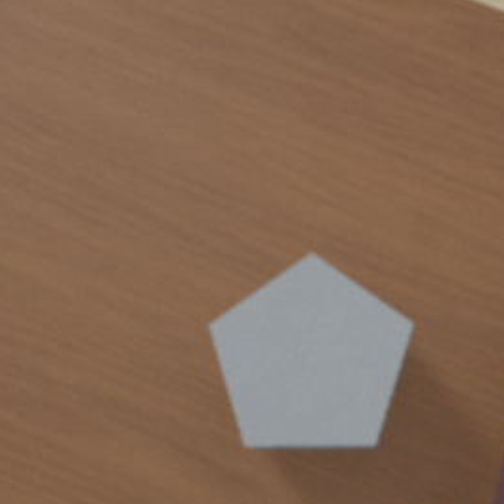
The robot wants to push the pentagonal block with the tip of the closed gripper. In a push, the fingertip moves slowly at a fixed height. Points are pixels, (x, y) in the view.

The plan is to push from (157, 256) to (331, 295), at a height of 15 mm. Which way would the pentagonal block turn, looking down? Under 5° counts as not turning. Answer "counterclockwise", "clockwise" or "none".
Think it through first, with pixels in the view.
In the view, it goes mostly right.
The center of mass is at (315, 365).
The push's line passes above the center of mass.
Pushing right, above the center of mass, turns it clockwise.
Answer: clockwise
